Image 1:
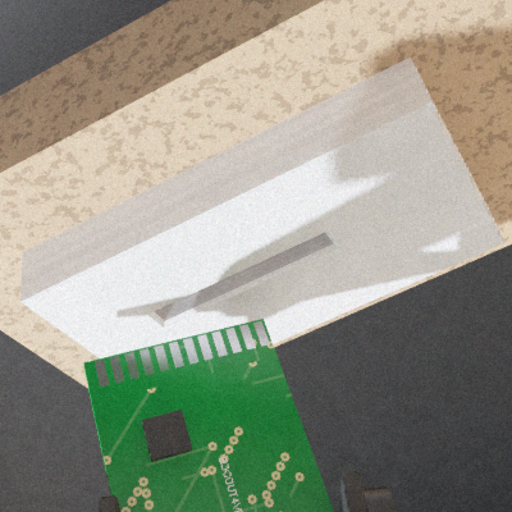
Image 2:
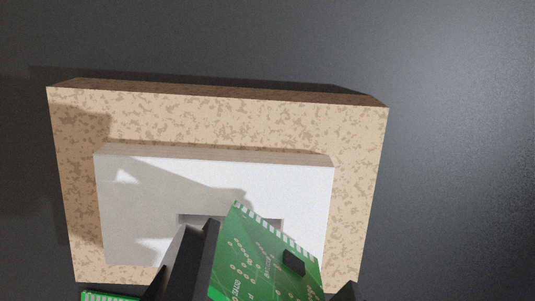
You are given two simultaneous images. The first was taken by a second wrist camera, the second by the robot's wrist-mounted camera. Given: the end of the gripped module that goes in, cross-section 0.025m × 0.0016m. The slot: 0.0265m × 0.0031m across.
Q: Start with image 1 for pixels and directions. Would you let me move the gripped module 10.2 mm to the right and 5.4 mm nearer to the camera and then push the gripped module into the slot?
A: Not yet. Swing the gripped module's rear end 8 degrees to the left and 8 degrees nearer to the camera, pivoting on its leading end. Twist it 32 degrees anticlockwise, as seen from its rear end. Then make that move, and push it straight in.
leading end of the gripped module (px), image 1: [175, 341]
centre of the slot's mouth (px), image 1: [242, 281]
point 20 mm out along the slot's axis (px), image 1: [269, 417]
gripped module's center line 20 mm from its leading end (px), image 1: [218, 488]
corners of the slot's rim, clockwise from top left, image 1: [153, 314], [325, 235], [334, 247], [165, 324]
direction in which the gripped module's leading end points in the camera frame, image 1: [-0.30, -0.74, 0.60]
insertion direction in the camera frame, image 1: [-0.16, -0.68, 0.72]
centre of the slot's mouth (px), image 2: [229, 222]
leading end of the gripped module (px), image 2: [275, 231]
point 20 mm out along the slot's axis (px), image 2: [220, 276]
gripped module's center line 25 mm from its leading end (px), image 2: [270, 287]
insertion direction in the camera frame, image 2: [-0.01, -0.34, 0.94]
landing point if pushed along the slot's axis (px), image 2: [274, 222]
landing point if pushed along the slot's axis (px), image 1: [172, 317]
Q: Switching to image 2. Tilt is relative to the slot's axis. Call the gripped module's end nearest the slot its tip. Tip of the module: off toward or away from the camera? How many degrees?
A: Away, 11°
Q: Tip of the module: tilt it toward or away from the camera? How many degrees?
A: Toward, 11°
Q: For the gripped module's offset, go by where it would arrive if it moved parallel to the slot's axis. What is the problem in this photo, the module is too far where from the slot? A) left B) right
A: B
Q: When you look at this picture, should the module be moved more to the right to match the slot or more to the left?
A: left
